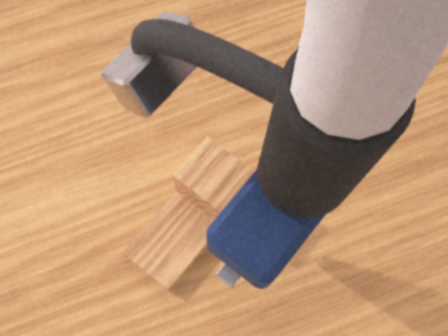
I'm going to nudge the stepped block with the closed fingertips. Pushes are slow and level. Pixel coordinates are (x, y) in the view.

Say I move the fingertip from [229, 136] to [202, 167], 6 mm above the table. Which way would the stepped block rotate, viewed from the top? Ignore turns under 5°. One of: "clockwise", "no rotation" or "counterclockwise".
counterclockwise
